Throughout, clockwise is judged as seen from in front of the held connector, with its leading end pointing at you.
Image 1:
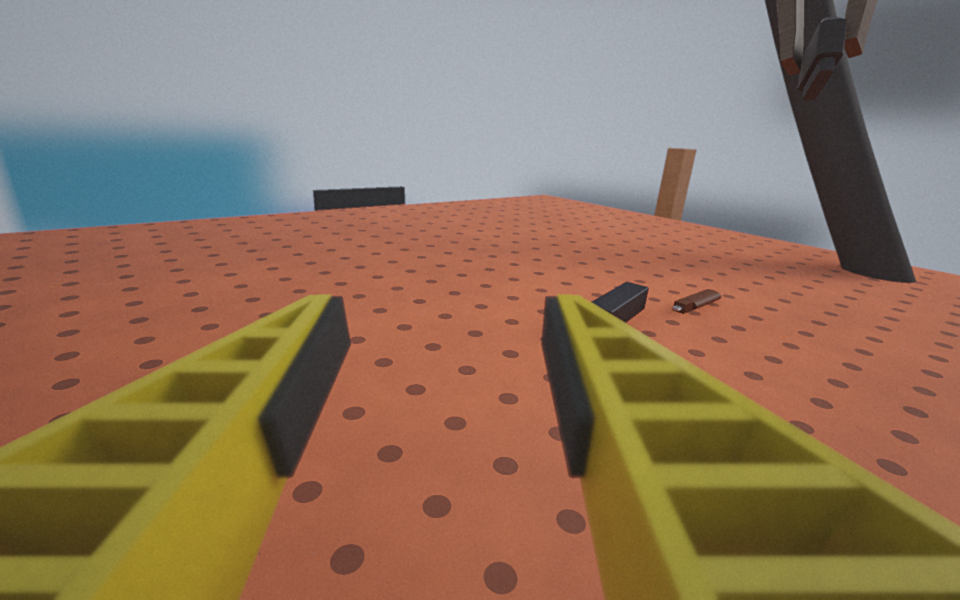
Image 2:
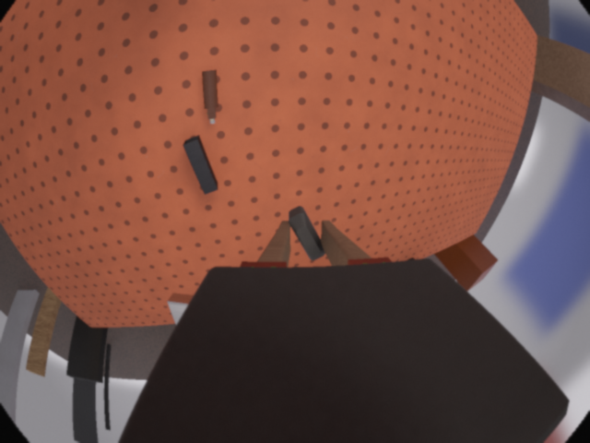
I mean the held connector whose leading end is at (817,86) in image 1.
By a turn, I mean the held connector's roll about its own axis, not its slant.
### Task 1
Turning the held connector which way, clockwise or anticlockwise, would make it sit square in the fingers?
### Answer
anticlockwise
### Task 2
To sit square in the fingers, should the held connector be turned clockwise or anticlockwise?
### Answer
anticlockwise
